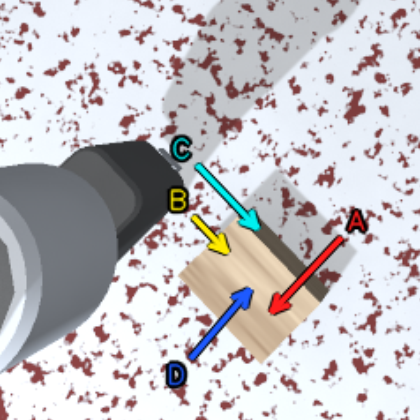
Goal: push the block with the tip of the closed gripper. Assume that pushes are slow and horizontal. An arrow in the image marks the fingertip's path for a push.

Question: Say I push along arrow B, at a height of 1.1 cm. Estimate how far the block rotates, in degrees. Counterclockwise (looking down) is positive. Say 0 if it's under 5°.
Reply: 0
